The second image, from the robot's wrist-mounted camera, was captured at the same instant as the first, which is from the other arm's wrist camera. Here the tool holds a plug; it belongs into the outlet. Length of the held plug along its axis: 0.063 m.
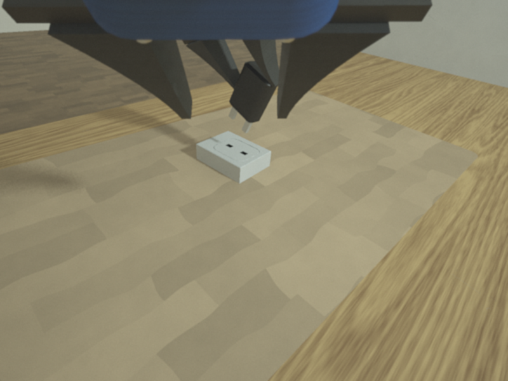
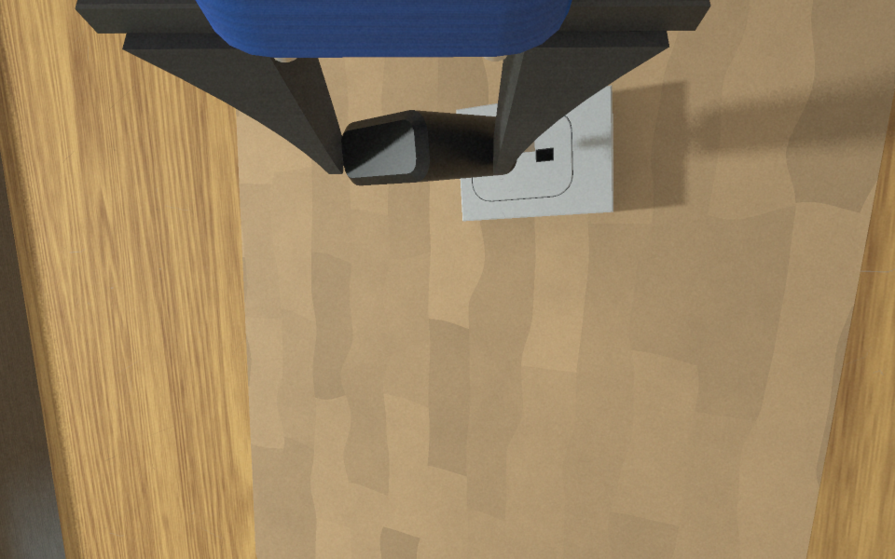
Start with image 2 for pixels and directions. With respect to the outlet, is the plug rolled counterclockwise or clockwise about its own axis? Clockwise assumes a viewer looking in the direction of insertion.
clockwise

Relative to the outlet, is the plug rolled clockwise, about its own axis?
yes

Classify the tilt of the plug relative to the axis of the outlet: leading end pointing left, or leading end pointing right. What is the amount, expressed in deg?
right, 21 degrees

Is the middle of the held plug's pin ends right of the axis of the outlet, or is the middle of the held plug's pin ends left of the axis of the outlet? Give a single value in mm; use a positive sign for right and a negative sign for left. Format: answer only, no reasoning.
-0.2

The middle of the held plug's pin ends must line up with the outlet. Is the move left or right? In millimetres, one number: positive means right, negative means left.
0.2

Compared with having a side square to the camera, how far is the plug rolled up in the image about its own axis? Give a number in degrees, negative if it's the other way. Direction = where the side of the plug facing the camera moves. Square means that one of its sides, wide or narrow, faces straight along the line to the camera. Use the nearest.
4

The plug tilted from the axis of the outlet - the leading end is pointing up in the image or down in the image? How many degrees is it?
up, 6 degrees

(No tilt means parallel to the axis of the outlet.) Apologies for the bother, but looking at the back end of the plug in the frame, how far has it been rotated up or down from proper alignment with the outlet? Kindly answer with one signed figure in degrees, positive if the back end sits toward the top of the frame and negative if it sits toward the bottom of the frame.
-6°

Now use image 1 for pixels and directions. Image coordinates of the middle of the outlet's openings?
(236, 149)

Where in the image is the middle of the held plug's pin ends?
(237, 124)

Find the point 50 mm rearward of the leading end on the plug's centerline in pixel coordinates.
(257, 83)

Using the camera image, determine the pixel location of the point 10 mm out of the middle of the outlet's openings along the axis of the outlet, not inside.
(236, 141)

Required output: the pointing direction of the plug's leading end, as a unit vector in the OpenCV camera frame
[-0.39, 0.62, 0.68]

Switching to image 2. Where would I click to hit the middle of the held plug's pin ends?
(503, 149)

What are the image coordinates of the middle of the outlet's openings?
(519, 157)

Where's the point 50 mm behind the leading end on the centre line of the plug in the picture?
(408, 150)

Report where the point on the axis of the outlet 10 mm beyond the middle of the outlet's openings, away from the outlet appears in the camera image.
(514, 155)

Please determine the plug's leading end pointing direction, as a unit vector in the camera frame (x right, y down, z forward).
[0.66, -0.22, 0.72]

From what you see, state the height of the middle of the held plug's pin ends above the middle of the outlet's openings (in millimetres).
29.9 mm

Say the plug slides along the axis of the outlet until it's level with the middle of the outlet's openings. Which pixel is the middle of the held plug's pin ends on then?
(519, 157)

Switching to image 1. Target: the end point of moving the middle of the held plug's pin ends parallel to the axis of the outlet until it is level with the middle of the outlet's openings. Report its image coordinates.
(236, 149)
